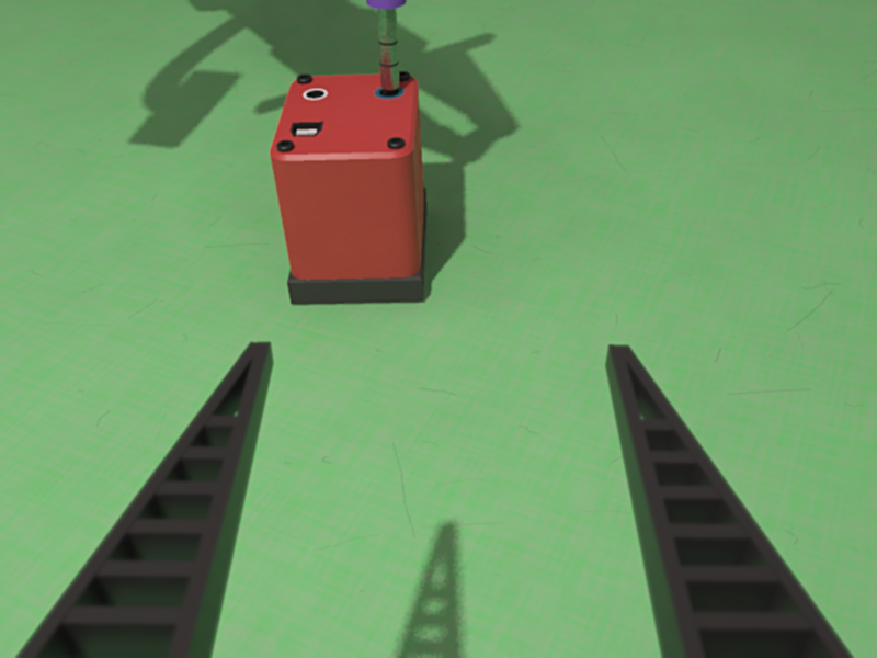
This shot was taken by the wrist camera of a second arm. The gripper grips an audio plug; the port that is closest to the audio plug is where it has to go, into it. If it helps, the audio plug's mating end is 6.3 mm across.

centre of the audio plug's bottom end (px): (390, 88)
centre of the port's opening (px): (389, 92)
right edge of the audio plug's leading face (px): (396, 88)
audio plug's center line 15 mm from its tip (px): (388, 46)
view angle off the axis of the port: 64°
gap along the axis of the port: 2 mm
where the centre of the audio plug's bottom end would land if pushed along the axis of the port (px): (390, 92)

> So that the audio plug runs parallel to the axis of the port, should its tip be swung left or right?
right

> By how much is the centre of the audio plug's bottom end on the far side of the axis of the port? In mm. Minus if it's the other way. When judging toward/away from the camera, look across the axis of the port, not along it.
0

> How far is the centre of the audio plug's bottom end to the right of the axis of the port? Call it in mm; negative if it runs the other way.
0

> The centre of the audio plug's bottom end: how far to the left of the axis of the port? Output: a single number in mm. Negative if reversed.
0
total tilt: 2°
